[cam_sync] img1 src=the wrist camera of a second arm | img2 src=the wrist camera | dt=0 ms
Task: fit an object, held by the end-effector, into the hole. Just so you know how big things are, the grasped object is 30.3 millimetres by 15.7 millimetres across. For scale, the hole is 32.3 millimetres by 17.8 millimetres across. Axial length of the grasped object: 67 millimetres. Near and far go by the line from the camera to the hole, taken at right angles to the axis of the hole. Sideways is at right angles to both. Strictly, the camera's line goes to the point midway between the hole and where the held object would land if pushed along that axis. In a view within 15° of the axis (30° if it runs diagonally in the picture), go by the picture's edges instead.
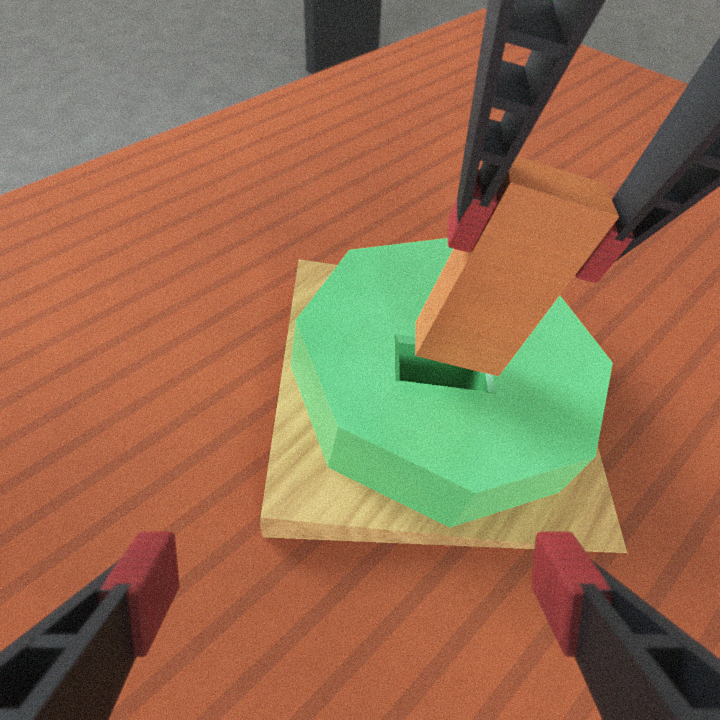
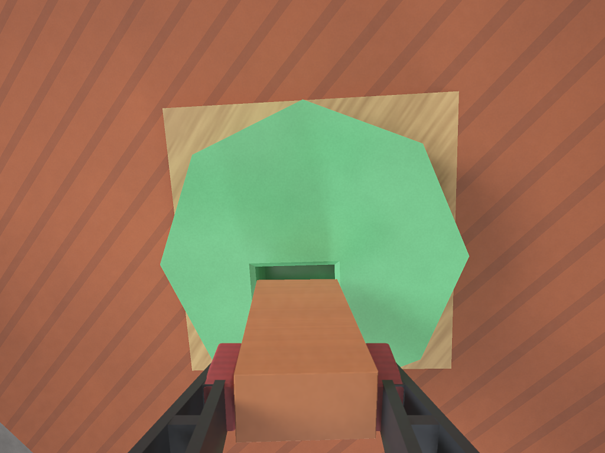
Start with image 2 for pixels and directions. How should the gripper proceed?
Swing the object's back end 6 deg to the left and 3 deg further from the camera, pivoting on its tip. Turn it 3 deg anticlockwise, as seen from its back end. Shift the object 1.7 mm to the left. Then guide it straight in.
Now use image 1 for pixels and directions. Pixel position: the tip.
[456, 349]
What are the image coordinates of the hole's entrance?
[444, 363]
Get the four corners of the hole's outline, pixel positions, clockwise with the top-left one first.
[400, 339], [484, 350], [489, 388], [400, 377]
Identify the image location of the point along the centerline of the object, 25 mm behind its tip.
[488, 298]
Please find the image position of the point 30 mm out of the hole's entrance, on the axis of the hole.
[470, 305]
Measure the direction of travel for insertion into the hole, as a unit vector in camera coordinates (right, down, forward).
[-0.16, 0.62, 0.77]
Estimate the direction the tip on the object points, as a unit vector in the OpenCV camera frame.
[-0.27, 0.62, 0.73]
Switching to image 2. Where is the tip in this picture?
[297, 299]
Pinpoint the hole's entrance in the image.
[295, 288]
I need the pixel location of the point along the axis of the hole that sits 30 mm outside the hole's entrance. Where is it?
[287, 320]
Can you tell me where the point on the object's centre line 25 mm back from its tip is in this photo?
[299, 326]
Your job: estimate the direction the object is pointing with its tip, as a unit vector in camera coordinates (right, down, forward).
[-0.05, -0.16, 0.99]
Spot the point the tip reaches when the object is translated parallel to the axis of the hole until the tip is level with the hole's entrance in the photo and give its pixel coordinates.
[299, 290]
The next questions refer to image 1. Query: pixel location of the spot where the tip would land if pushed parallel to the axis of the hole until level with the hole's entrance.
[448, 366]
